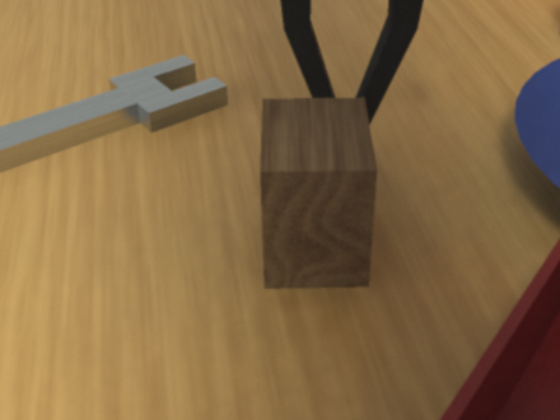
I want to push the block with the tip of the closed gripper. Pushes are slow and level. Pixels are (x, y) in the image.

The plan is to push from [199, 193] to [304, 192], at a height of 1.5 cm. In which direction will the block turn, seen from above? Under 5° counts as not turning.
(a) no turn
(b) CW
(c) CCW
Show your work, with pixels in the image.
In the image, it goes mostly right.
The center of mass is at [315, 191]. Projected to the push's height, it's at [314, 217].
The push's line passes above the center of mass.
Pushing right, above the center of mass, turns it clockwise.
Answer: b
